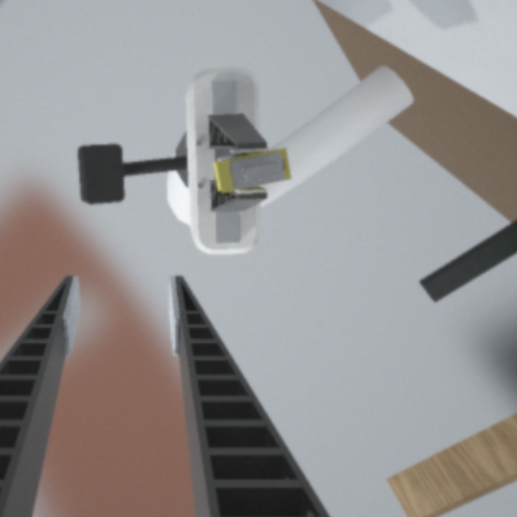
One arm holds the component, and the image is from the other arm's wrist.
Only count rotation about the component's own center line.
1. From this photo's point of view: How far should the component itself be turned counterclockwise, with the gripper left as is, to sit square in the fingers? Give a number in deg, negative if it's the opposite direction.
-9

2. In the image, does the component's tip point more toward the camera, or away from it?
toward

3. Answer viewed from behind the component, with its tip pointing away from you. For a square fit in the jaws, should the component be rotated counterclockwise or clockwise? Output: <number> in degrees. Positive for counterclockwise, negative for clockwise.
9

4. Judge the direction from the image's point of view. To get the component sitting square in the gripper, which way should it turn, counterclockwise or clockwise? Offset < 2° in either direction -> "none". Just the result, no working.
clockwise

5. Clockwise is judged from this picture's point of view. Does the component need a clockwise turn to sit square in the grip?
yes
